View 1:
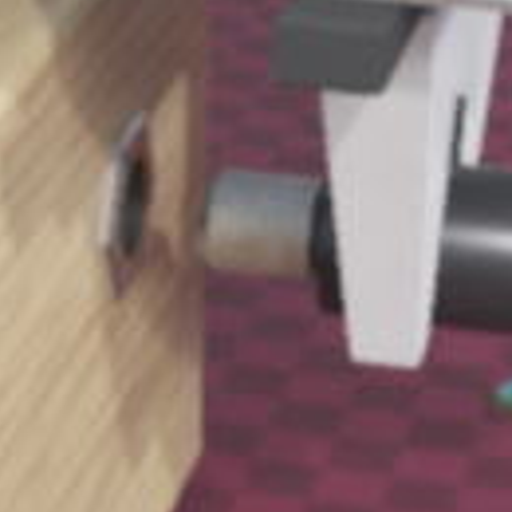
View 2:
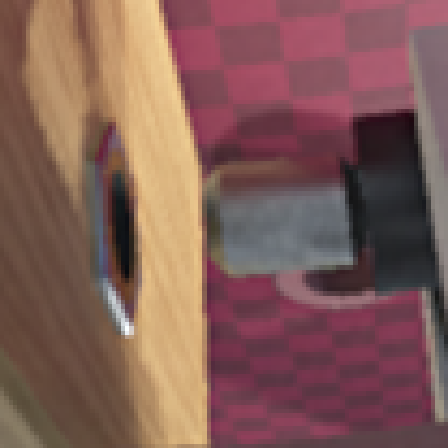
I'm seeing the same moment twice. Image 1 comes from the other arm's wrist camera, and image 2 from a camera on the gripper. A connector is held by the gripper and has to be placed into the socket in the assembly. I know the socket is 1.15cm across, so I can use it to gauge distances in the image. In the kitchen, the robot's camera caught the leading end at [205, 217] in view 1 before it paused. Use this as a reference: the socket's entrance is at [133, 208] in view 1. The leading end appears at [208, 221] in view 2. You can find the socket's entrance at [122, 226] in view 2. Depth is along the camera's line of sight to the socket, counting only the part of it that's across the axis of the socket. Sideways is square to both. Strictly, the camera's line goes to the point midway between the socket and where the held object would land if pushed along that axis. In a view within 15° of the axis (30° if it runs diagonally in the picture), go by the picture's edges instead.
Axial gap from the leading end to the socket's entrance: 8 mm
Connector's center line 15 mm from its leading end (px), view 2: [374, 205]
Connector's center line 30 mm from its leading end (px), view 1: [478, 248]
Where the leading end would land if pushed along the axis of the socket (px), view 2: [122, 225]

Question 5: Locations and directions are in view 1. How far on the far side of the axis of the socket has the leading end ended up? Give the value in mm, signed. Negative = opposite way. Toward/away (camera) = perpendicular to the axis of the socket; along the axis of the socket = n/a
0
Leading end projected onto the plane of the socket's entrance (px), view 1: [133, 209]
